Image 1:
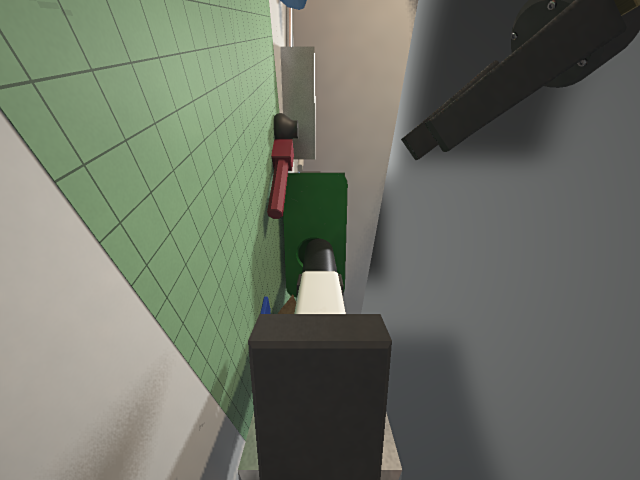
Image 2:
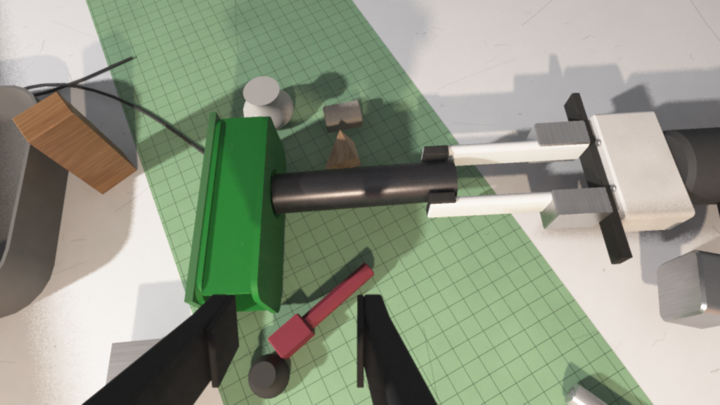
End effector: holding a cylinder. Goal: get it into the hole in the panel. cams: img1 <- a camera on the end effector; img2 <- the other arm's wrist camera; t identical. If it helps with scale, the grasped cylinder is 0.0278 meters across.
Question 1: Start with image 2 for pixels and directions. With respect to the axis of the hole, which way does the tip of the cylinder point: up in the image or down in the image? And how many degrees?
down, 1 degree
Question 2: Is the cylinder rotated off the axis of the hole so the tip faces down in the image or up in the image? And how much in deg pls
down, 1 degree
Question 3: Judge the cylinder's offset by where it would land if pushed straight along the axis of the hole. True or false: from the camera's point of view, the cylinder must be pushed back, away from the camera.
True
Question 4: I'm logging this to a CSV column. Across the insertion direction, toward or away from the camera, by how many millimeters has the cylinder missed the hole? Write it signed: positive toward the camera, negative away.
6
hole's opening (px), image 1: (313, 254)
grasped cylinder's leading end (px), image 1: (319, 252)
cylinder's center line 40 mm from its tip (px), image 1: (319, 267)
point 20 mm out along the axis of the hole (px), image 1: (313, 260)
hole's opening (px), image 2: (276, 193)
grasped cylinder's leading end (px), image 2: (276, 193)
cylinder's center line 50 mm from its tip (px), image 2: (349, 188)
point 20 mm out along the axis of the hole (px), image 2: (304, 192)
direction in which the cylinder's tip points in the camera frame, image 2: [-1.00, 0.08, 0.02]
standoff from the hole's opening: 2 mm
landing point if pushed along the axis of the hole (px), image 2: (273, 194)
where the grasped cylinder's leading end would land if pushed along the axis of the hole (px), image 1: (319, 251)
